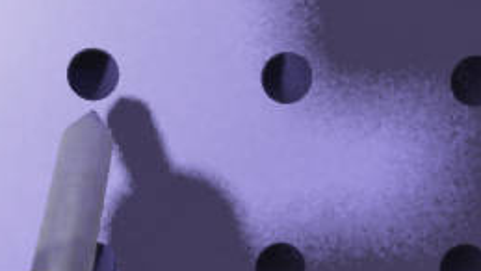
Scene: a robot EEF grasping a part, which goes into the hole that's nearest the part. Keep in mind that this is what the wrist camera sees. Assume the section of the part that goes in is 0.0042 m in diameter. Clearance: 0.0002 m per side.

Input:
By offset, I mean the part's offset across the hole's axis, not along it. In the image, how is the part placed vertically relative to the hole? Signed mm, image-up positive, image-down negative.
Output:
-2 mm

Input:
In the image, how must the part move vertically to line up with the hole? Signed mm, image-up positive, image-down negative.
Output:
+2 mm

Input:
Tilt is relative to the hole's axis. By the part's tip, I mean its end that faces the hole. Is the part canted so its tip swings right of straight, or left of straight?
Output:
Right

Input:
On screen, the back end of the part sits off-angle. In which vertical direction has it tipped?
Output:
Down

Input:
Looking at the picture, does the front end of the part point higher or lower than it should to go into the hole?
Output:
higher
